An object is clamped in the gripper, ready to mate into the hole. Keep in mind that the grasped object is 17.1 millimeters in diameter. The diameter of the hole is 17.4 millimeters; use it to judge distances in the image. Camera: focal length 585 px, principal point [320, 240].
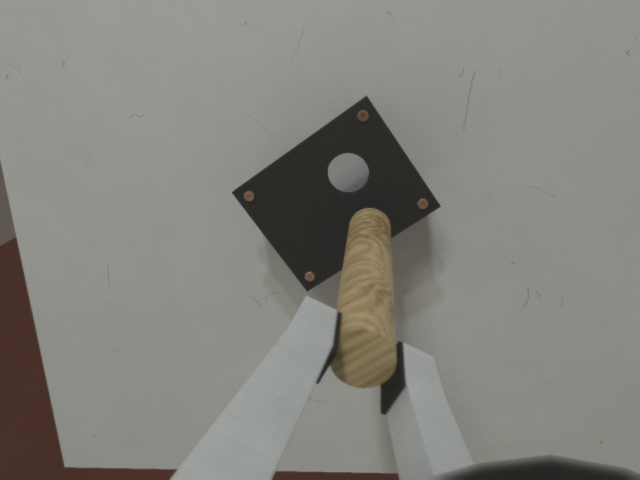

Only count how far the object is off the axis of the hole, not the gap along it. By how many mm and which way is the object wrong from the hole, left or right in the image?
10 mm right
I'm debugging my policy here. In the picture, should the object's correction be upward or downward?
Upward
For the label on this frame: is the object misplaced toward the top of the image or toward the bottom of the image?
Bottom
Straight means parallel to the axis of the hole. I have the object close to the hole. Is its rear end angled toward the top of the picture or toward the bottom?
Bottom
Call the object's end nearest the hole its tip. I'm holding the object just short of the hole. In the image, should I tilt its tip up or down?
Down
